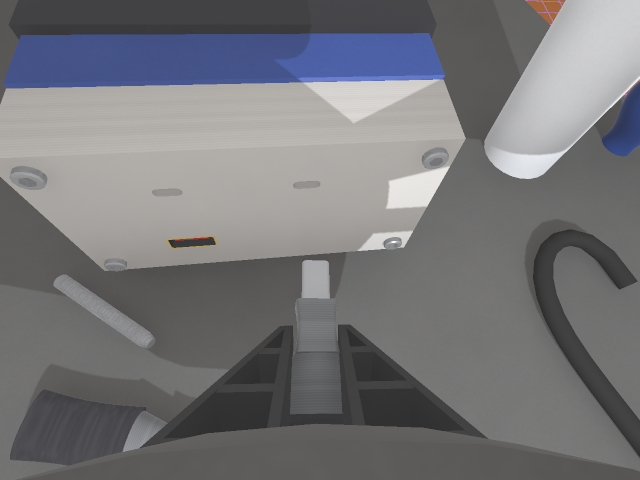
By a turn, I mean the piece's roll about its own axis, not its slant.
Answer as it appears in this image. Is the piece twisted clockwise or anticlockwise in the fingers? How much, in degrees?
Clockwise, 5 deg
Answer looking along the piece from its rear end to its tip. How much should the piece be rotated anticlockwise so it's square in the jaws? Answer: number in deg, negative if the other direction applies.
5
